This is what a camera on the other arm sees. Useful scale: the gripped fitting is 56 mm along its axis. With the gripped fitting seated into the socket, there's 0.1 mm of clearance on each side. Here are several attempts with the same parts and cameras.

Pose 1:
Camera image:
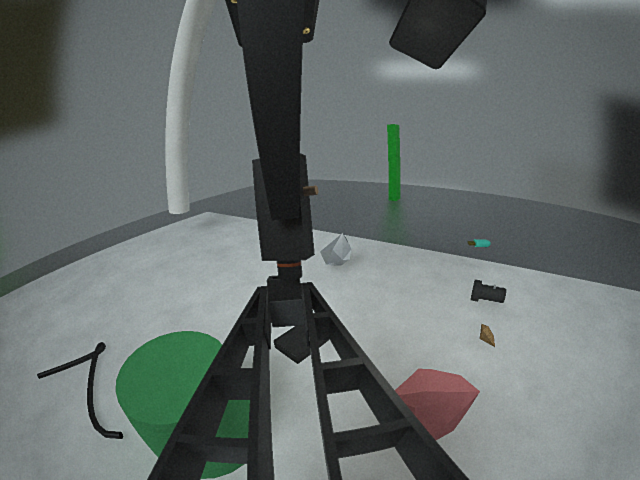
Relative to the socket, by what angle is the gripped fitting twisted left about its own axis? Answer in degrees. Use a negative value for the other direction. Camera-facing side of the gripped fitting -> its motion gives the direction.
24
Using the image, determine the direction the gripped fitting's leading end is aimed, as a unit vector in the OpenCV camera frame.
[0.09, 0.99, 0.13]

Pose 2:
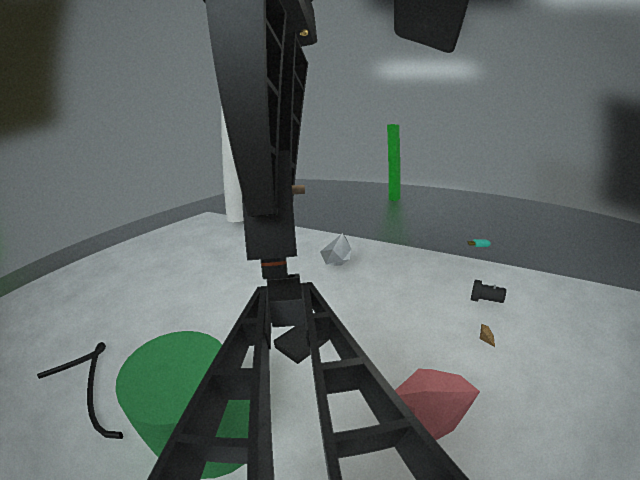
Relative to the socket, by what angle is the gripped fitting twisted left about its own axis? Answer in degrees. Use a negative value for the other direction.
0
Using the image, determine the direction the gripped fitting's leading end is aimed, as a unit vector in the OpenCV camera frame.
[0.08, 1.00, 0.05]

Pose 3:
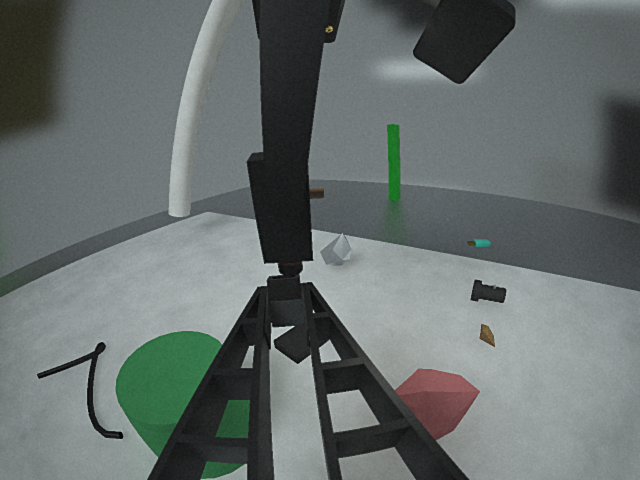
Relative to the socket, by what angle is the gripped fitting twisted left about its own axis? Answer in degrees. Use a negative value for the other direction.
4
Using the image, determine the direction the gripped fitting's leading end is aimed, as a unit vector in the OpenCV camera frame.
[0.03, 0.83, 0.56]

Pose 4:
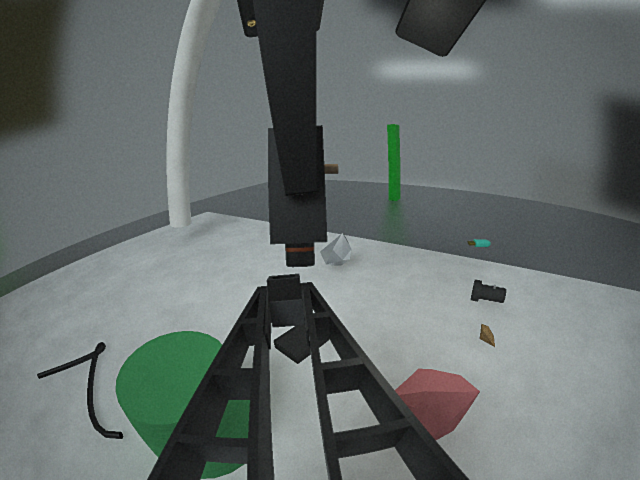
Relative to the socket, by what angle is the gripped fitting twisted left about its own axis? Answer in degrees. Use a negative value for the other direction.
5
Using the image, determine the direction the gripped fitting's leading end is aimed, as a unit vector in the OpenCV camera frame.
[0.04, 1.00, 0.04]

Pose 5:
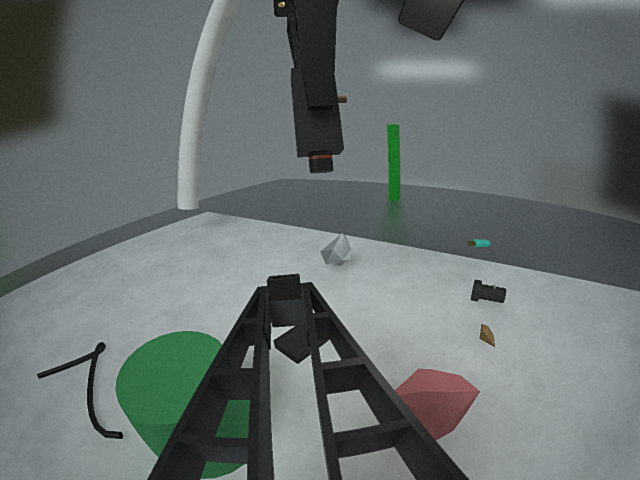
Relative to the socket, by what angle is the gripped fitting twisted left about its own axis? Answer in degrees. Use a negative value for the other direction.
-1
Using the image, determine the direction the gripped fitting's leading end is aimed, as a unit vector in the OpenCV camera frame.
[0.10, 0.99, 0.11]

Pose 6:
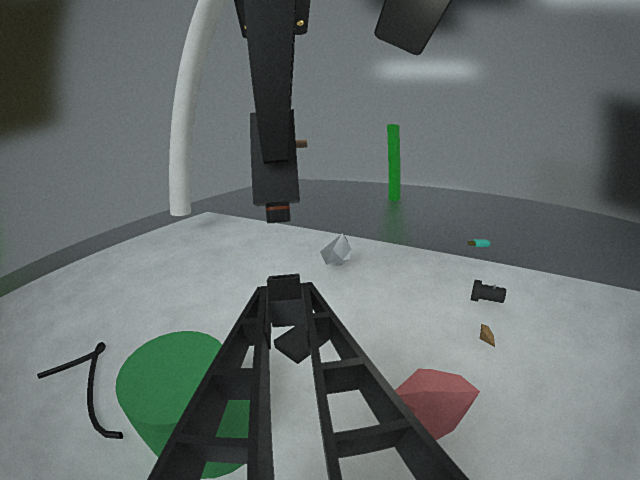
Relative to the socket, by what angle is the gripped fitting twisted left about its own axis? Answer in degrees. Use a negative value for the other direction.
0
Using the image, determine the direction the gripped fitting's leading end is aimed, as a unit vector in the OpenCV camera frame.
[0.08, 1.00, 0.05]

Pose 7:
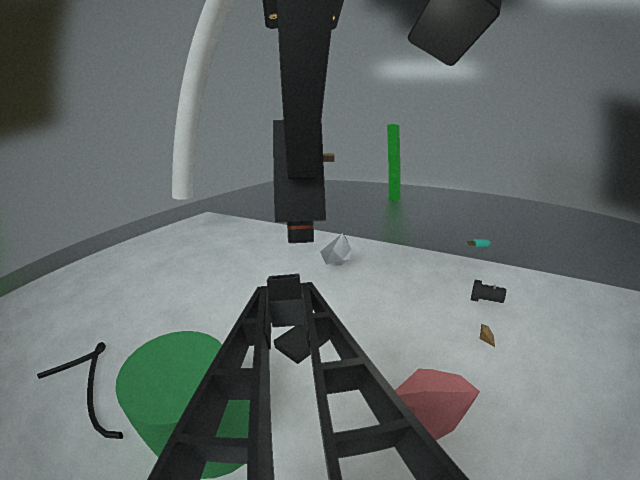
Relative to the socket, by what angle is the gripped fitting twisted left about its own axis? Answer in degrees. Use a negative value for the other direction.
0
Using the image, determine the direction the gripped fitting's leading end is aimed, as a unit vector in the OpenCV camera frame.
[0.04, 1.00, 0.04]

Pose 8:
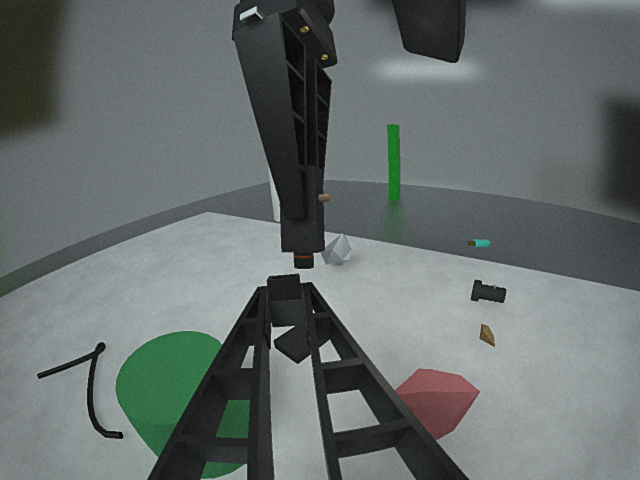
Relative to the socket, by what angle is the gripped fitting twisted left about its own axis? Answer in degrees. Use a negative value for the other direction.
27
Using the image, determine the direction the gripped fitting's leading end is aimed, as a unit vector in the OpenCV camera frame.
[0.03, 1.00, 0.07]
